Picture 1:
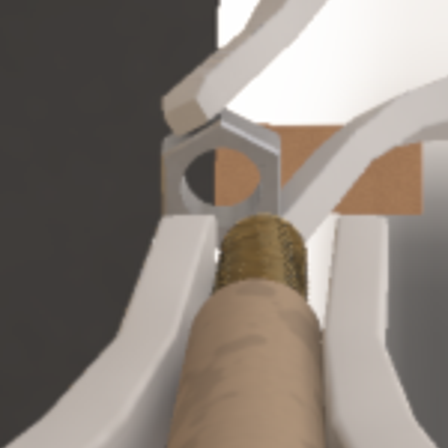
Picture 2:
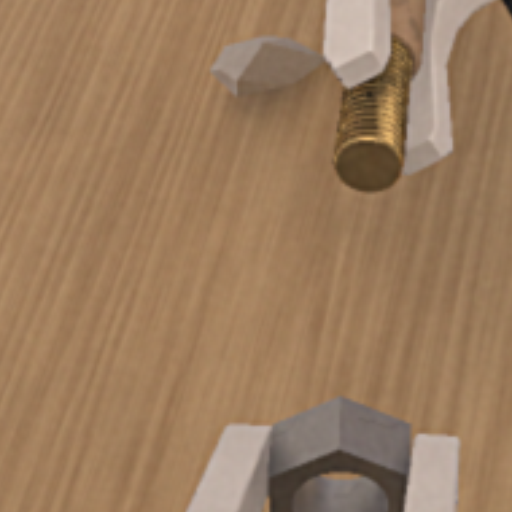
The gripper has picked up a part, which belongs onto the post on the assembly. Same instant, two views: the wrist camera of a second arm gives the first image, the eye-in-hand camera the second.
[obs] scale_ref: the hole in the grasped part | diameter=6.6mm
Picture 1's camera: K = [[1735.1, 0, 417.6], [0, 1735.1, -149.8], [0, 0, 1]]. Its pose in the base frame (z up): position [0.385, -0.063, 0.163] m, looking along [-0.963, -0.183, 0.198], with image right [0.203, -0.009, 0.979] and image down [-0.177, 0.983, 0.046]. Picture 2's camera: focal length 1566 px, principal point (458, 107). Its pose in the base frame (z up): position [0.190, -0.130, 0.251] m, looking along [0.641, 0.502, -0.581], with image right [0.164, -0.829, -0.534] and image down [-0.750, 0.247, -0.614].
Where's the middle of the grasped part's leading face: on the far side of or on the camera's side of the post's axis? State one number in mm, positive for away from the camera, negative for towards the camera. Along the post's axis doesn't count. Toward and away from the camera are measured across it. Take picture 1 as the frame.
3.1
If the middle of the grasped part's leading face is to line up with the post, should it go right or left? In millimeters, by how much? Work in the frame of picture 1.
Right, 3.7 mm
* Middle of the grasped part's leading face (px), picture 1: (221, 187)
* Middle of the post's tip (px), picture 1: (263, 255)
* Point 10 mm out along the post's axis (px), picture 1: (266, 213)
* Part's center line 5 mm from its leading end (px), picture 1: (222, 169)
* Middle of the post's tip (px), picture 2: (368, 166)
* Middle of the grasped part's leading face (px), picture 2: (342, 448)
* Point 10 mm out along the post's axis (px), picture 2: (359, 244)
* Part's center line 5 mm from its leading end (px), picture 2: (340, 504)
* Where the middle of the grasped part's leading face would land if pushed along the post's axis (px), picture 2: (367, 211)
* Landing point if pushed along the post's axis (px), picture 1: (201, 294)
